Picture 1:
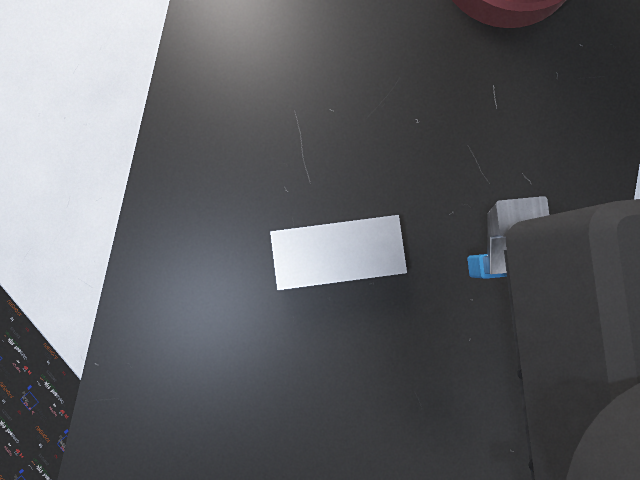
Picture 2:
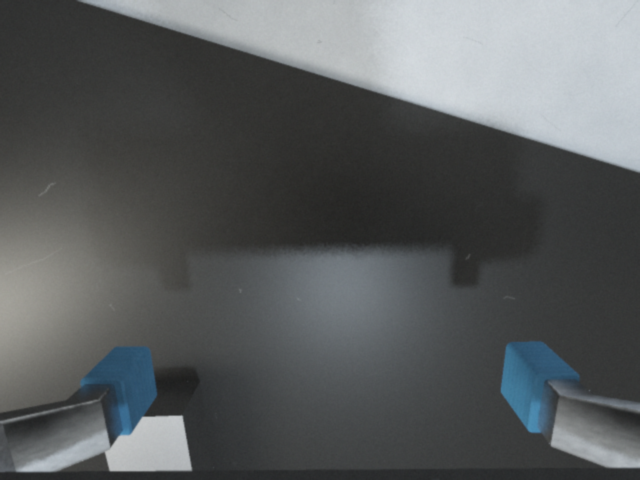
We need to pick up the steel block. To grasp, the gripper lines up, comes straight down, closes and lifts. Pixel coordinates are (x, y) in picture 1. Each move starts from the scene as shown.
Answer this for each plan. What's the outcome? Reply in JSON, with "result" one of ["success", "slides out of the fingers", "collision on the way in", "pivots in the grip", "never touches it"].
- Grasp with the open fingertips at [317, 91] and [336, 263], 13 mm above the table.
{"result": "collision on the way in"}
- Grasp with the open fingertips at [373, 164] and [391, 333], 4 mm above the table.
{"result": "success"}
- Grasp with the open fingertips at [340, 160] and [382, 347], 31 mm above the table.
{"result": "never touches it"}
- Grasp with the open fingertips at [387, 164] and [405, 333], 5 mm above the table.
{"result": "success"}
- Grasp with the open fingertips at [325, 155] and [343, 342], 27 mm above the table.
{"result": "never touches it"}
